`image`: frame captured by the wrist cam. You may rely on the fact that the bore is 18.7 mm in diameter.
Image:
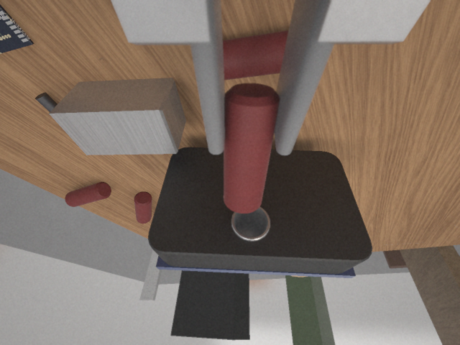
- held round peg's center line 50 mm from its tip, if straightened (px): [250, 115]
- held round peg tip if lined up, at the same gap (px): [253, 204]
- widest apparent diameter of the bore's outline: 34 px
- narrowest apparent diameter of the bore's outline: 31 px
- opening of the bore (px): [250, 220]
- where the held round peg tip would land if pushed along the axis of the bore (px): [240, 217]
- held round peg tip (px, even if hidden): [242, 201]

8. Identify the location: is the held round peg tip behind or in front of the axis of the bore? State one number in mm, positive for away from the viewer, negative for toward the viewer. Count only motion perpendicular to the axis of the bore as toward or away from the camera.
1

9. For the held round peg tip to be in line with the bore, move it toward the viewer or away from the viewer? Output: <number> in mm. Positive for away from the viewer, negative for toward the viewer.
-1
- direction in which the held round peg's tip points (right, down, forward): [-0.02, 0.77, 0.64]

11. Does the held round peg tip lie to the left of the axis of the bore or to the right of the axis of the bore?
left

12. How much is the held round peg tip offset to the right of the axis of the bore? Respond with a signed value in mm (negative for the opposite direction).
-6

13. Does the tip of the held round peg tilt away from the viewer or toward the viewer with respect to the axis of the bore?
toward

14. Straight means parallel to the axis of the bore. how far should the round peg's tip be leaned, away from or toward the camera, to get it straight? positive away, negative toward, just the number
+12°
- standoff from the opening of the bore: 18 mm
